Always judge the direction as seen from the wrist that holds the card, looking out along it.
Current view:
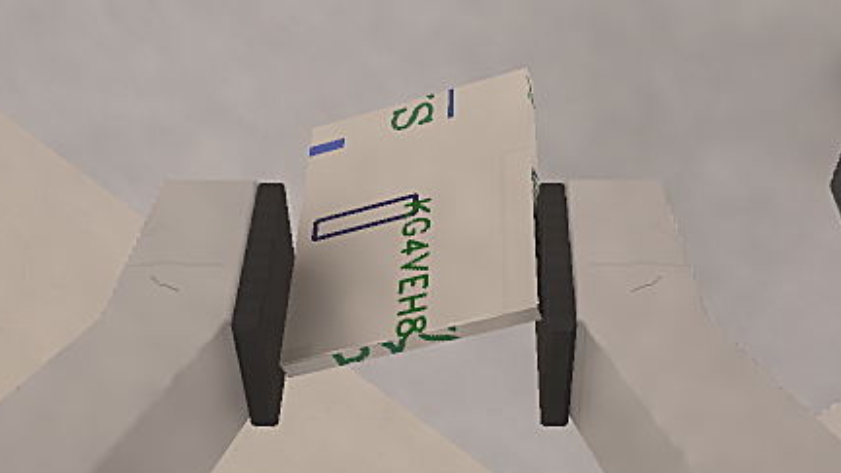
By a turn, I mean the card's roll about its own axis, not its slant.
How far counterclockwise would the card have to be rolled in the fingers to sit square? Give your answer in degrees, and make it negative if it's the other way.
-20

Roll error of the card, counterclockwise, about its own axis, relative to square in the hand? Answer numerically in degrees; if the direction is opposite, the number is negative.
20

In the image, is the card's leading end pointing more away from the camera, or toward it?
Away
